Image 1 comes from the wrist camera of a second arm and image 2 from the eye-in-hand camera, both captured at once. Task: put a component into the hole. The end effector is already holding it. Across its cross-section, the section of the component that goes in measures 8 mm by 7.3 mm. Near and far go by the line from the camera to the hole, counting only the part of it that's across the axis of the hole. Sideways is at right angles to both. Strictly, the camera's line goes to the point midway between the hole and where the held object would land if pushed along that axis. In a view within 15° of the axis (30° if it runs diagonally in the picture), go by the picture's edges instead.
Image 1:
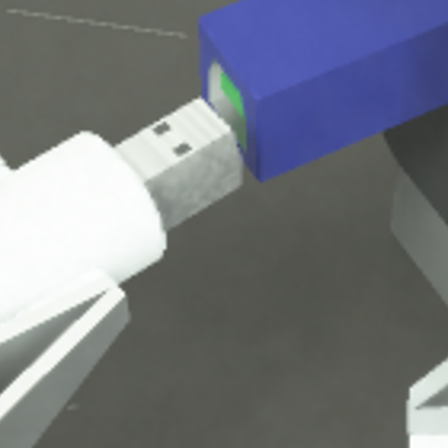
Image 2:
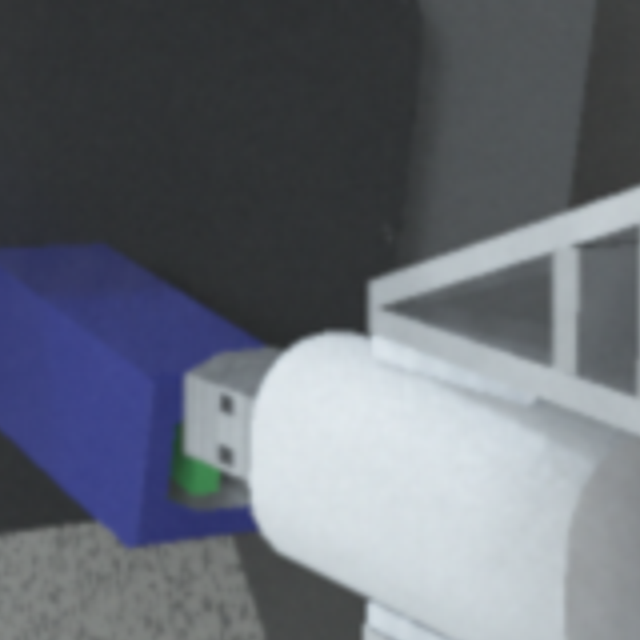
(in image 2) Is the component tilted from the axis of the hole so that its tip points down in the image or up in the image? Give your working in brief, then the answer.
Tip at [227, 407]
30 mm back along its center line: [504, 515]
If it were straight, that would be at [489, 594]
The difference has a component of 71.7 px up in the image
At about 17.53 px/mm, that's 71.7 / 17.53 = 4.1 mm
Its rear end leans asin(4.1 / 30) = 8° that way, so its tip points down in the image
Answer: down

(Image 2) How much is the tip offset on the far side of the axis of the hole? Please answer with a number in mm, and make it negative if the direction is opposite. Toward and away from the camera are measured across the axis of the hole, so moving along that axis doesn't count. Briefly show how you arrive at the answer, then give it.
Image 2: tip at [227, 407], hole at [214, 457]
Image 1: tip at [219, 137], hole at [227, 102]
Let g be the gap along the axis, d the offset away from image 2's camera, and s the offset downward in image 2
s ≈ -3.4 mm
In image 2 it looks -1.4 mm out along the axis: 0.62 g + 0.78 d + 0.02 s = -1.4
In image 1 it looks 2.1 mm out along the axis: 0.95 g + 0.32 d + 0.03 s = 2.1
Solving: g = 4.0 mm, d = -4.8 mm
Answer: -4.8

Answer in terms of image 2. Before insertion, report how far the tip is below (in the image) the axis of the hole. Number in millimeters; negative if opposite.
-3.4
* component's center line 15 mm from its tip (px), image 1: [100, 208]
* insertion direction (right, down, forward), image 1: [0.88, -0.42, 0.23]
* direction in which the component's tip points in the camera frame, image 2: [-0.51, -0.01, 0.86]
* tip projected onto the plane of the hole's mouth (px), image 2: [200, 387]
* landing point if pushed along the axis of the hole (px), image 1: [252, 123]

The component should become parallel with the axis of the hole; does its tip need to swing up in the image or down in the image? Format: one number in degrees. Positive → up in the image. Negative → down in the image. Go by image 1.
-7

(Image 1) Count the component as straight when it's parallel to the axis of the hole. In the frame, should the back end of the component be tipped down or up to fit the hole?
up
